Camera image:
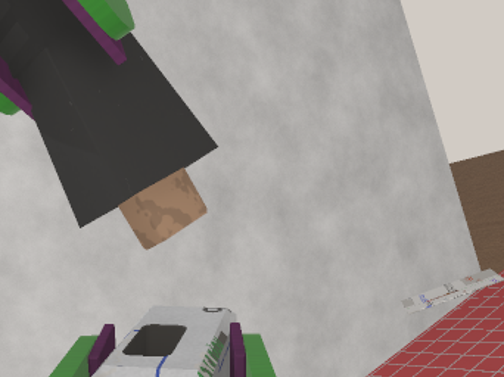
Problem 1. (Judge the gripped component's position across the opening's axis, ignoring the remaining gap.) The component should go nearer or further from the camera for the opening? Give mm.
Nearer, 20.0 mm.
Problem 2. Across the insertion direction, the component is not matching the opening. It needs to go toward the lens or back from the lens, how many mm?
Toward the lens, 20.0 mm.
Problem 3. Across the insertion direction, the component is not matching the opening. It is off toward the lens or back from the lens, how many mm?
Back from the lens, 20.0 mm.
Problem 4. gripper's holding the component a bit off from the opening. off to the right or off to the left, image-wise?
to the right
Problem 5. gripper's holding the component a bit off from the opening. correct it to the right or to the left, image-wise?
to the left
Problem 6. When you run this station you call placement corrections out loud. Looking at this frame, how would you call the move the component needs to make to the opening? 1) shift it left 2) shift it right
1
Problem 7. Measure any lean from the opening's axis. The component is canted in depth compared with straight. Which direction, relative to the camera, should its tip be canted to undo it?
Away from the camera
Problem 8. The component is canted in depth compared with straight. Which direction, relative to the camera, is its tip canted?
Toward the camera
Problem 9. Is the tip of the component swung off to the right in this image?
Yes.
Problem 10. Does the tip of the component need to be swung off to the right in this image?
No.
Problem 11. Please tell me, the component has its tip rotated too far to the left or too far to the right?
Too far to the right.
